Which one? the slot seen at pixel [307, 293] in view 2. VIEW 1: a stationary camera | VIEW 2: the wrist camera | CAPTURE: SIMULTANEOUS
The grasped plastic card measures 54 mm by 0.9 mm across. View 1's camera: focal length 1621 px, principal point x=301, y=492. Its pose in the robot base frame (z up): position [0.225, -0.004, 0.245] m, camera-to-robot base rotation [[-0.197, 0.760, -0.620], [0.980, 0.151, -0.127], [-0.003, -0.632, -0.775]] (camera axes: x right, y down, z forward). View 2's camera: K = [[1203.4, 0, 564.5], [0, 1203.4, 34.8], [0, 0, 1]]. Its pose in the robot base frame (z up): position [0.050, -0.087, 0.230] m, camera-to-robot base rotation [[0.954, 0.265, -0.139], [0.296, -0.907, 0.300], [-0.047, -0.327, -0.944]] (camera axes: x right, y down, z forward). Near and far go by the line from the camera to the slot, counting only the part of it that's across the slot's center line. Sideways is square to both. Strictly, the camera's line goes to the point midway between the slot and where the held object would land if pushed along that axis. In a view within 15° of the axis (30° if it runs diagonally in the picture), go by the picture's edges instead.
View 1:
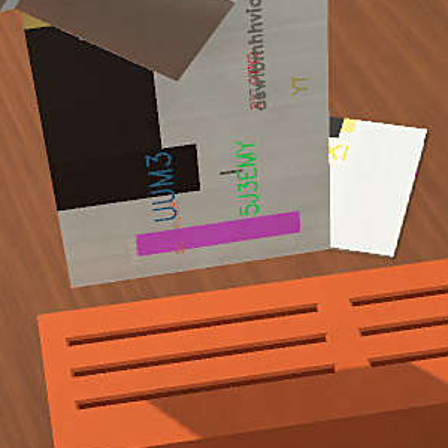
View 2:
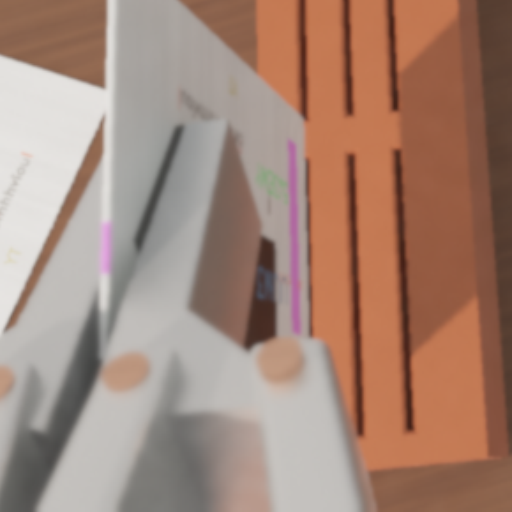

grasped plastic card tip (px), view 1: x=201, y=267
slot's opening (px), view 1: x=194, y=324
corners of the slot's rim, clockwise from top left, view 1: x=72, y=338, x=313, y=305, x=314, y=310, x=73, y=343
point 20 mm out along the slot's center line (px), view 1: x=189, y=255
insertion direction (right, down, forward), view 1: [0.00, 0.63, 0.77]
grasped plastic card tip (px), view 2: x=305, y=265
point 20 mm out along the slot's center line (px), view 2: x=279, y=279
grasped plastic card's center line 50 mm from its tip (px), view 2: x=213, y=220
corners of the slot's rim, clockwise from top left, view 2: x=301, y=161, x=308, y=160, x=314, y=435, x=306, y=436
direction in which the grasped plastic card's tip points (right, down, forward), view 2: [0.05, 0.31, 0.95]
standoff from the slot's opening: 21 mm
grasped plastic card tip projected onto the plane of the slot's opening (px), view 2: x=332, y=280
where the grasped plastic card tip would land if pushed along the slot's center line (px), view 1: x=206, y=338
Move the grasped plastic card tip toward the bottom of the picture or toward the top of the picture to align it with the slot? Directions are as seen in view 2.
down
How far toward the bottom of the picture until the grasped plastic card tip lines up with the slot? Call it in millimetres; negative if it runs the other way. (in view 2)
4
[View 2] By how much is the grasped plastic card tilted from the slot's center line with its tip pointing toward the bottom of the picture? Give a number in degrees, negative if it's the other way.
-1.2
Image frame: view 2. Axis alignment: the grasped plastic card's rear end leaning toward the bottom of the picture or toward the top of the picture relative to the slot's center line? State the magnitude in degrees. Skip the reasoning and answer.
down, 1.2°
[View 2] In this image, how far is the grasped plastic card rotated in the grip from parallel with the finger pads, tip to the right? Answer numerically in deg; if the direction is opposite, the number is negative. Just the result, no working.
0.0
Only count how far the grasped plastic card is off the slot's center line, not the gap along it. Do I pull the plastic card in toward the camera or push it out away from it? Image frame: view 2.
Push it out away from the camera, 3 mm.
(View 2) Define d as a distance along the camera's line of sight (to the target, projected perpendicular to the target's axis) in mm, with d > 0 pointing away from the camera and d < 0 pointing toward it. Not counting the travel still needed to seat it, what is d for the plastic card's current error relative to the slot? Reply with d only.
-3
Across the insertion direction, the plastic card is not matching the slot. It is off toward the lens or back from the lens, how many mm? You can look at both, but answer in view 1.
Toward the lens, 5 mm.
